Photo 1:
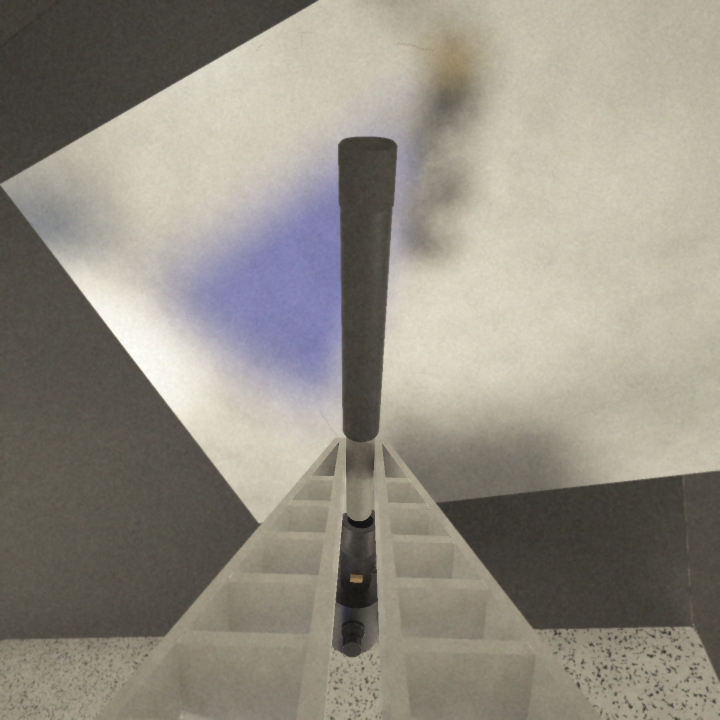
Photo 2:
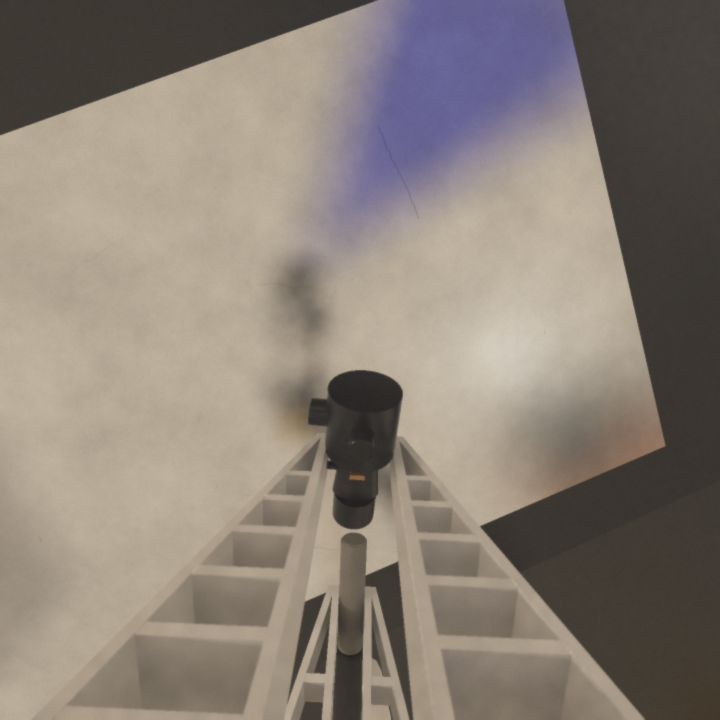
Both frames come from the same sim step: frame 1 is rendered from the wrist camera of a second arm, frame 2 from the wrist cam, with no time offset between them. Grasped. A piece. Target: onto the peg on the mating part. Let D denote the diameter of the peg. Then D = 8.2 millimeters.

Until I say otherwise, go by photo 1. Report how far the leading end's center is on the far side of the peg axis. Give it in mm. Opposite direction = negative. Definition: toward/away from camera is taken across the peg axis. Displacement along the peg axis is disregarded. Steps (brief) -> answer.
Photo 1: leading end at (360, 520), peg at (358, 510)
Photo 2: leading end at (353, 512), peg at (353, 538)
Let g be the gap along the axis, d the offset away from photo 1's camera, and s the offset to the right in photo 1
s ≈ 0.6 mm
In photo 1 it looks 2.9 mm out along the axis: 0.56 g - 0.83 d = 2.9
In photo 2 it looks 7.4 mm out along the axis: 0.86 g + 0.51 d = 7.4
Solving: g = 7.6 mm, d = 1.7 mm
Answer: 1.7
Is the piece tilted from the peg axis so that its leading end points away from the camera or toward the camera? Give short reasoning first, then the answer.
Leading end at (360, 520)
30 mm back along its center line: (354, 593)
If it were straight, that would be at (359, 565)
The difference has a component of 30.7 px toward the camera
At about 2.76 px/mm, that's 30.7 / 2.76 = 11.1 mm
Its rear end leans asin(11.1 / 30) = 22° that way, so its leading end points away from the camera
Answer: Away
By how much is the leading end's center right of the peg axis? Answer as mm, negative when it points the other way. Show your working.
Leading end at (360, 520), peg at (358, 510)
Gap along the axis ≈ 7.6 mm
Pushed straight on, it lands at (360, 506)
Its miss has a component of 1.9 px right
Scale that way ≈ 3.09 px/mm
Offset = 1.9 / 3.09 = 0.6 mm
Answer: 0.6
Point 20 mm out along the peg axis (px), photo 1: (358, 544)
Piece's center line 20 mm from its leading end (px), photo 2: (357, 465)
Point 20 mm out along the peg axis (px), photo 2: (356, 477)
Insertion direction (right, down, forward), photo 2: [-0.04, 0.99, 0.14]
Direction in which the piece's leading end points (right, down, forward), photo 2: [-0.08, 0.87, 0.50]
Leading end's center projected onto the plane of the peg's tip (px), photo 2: (352, 535)
